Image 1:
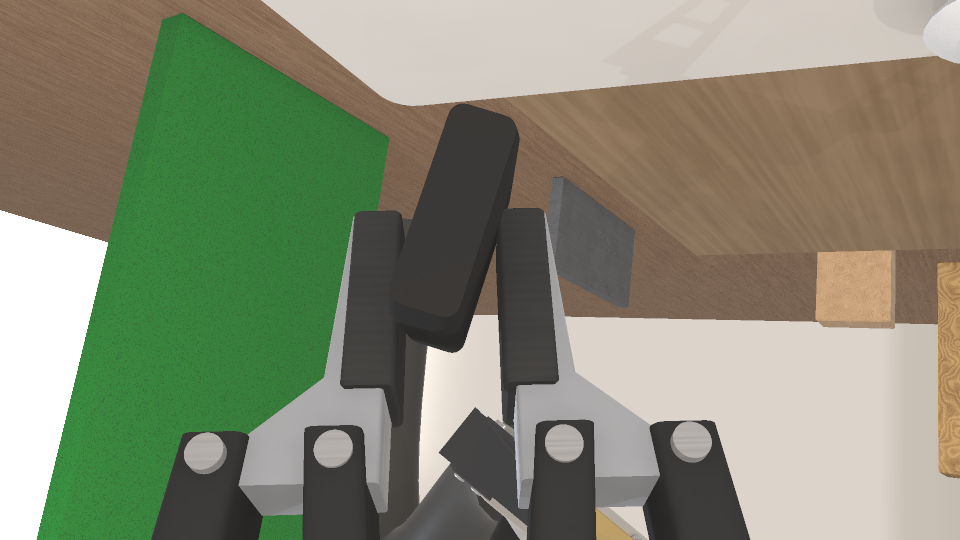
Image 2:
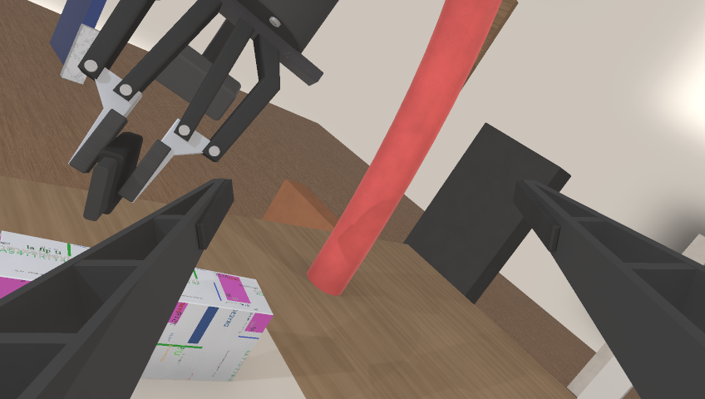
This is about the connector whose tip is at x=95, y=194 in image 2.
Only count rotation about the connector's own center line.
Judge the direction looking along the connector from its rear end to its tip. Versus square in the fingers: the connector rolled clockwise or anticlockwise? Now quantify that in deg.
19° clockwise

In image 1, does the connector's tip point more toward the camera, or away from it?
Away

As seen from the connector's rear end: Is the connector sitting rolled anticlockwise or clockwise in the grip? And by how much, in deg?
19° clockwise

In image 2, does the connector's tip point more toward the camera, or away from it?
Toward
